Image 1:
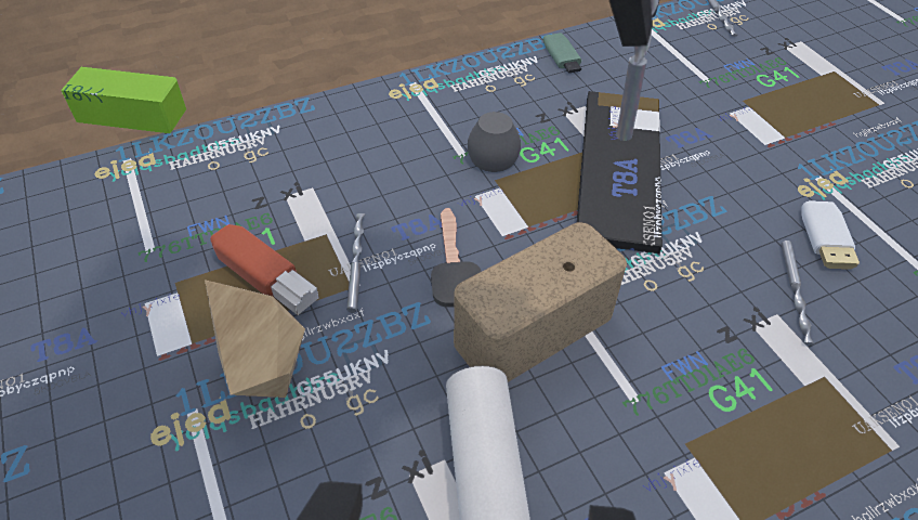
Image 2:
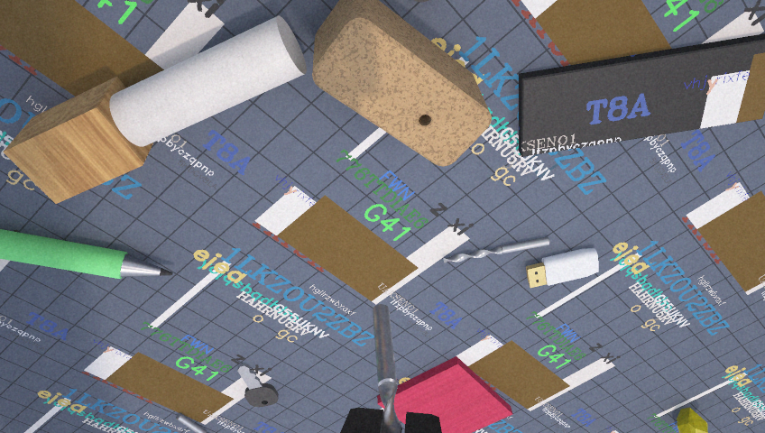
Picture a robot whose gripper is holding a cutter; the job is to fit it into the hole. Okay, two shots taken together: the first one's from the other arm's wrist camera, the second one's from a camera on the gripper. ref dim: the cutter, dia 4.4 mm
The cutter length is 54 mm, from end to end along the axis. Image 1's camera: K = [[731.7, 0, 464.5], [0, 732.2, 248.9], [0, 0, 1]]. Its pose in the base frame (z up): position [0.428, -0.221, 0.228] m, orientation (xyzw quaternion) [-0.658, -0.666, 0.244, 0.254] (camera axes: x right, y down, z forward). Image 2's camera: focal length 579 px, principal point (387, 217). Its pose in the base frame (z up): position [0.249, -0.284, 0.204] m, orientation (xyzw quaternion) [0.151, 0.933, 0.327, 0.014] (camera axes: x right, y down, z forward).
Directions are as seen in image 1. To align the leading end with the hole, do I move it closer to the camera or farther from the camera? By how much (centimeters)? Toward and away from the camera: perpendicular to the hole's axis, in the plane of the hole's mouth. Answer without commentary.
farther, 2.18 cm
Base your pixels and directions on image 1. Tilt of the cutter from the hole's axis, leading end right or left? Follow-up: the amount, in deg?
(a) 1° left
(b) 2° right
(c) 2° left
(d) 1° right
b
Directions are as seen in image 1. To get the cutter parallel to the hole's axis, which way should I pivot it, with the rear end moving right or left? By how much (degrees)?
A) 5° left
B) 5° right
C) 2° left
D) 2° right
D
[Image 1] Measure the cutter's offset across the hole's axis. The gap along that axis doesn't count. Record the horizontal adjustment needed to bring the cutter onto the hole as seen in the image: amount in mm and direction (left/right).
8.3 mm left
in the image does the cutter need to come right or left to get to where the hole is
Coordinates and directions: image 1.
left
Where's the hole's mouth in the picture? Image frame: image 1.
(569, 265)
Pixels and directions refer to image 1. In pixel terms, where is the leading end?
(623, 136)
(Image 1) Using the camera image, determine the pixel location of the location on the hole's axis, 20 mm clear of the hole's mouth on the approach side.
(576, 229)
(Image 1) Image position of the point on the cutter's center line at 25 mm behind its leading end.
(638, 56)
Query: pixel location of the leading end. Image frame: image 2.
(380, 309)
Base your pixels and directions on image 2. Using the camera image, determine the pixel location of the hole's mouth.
(425, 121)
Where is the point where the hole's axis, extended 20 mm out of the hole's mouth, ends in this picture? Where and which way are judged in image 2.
(432, 149)
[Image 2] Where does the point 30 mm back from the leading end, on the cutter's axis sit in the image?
(389, 407)
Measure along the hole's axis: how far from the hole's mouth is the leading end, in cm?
8.20 cm
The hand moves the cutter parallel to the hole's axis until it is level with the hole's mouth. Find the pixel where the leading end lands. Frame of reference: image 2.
(366, 145)
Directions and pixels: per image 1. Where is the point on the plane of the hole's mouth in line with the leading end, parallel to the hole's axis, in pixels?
(581, 316)
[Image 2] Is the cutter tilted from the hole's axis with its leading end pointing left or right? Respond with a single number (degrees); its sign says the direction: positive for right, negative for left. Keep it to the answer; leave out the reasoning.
-1
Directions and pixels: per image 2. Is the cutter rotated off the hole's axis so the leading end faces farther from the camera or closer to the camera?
farther
